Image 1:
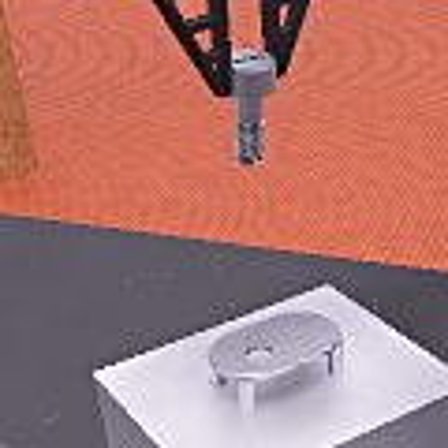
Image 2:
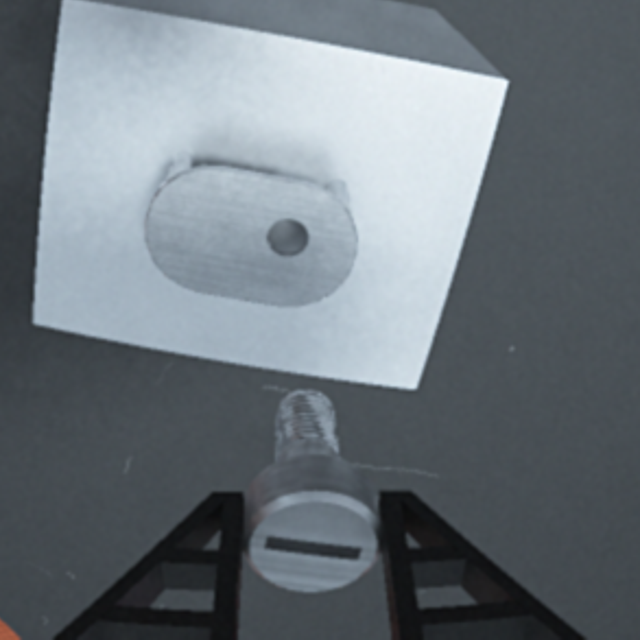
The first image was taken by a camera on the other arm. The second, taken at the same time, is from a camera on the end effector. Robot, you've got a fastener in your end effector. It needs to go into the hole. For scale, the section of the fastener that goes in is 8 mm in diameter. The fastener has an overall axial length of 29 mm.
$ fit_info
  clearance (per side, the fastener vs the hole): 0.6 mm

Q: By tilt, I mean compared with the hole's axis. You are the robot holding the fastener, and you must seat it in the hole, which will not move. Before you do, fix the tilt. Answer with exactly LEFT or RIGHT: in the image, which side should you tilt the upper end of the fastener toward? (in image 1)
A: LEFT

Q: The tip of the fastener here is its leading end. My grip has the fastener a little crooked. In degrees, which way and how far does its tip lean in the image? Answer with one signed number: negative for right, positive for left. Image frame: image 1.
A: 3°

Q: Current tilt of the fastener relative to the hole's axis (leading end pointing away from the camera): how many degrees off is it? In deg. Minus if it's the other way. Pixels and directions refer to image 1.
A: 5

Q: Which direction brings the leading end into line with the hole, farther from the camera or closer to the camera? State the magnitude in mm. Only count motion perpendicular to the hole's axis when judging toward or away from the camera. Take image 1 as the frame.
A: farther, 6.3 mm

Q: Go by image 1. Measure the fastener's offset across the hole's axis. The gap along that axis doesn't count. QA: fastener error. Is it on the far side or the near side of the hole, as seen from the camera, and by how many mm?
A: Near side, 6.3 mm
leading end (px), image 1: (249, 159)
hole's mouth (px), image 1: (259, 352)
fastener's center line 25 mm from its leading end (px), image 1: (247, 72)
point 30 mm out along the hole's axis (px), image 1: (252, 272)
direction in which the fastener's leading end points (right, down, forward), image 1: [-0.01, 0.74, 0.67]
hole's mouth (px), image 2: (287, 237)
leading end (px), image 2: (305, 412)
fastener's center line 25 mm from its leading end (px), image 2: (312, 528)
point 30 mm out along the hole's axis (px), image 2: (287, 308)
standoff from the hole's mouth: 68.8 mm
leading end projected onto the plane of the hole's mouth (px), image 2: (299, 211)
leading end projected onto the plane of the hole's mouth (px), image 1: (266, 362)

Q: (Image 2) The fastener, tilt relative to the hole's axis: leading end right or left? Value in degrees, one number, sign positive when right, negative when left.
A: -1
